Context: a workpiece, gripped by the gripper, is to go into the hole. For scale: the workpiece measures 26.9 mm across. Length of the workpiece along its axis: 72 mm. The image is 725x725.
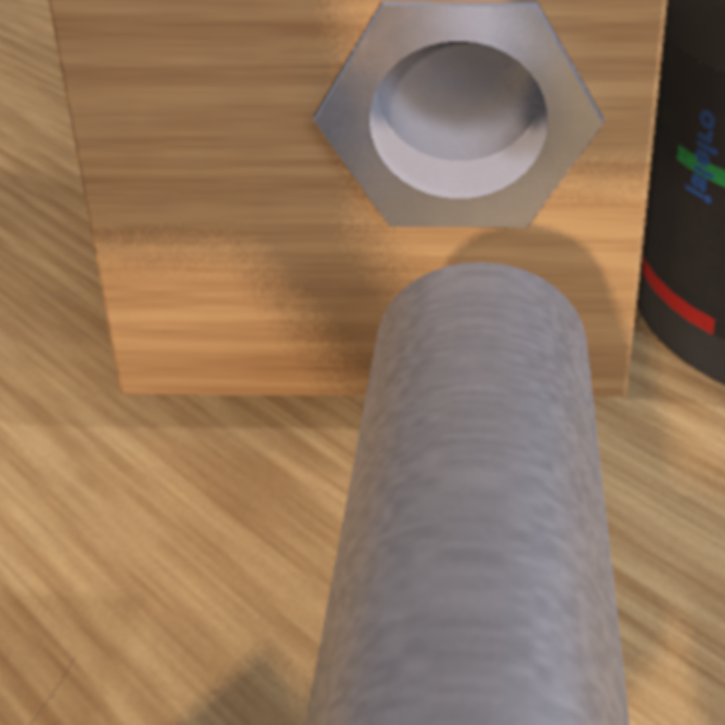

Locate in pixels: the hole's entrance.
(458, 122)

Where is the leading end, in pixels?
(481, 348)

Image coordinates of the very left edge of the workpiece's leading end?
(377, 346)

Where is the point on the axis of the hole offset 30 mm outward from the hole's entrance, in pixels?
(457, 237)

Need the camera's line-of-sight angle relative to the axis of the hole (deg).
28 deg

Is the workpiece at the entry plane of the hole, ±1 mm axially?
No

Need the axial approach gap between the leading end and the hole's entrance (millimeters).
32 mm

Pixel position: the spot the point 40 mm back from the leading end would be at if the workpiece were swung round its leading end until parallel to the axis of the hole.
(488, 659)

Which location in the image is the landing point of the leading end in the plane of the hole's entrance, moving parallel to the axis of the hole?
(478, 210)

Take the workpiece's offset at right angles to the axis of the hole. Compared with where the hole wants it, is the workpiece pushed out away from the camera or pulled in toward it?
Pushed out

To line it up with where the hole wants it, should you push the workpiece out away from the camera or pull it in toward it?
Pull in

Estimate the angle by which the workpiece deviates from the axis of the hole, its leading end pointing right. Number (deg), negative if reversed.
+2

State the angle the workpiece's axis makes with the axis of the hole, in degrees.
2 deg
